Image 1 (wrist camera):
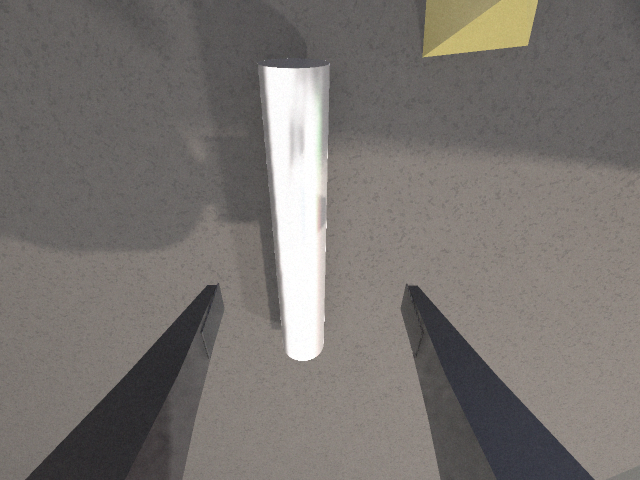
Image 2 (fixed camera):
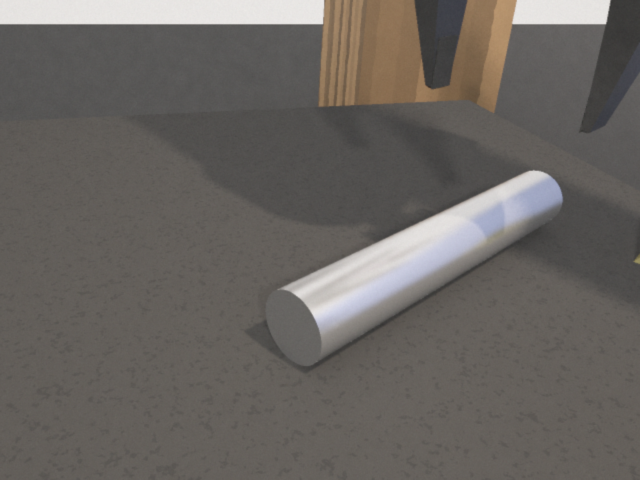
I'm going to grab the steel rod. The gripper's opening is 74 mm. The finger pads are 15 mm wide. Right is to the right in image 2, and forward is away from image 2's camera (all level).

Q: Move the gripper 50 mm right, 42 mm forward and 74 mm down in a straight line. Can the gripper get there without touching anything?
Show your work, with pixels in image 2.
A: Path of the gripper's tip: (507, 106) to (547, 216)
Height above the table: 86 mm to 12 mm
Nothing is in the way.
Answer: Yes.
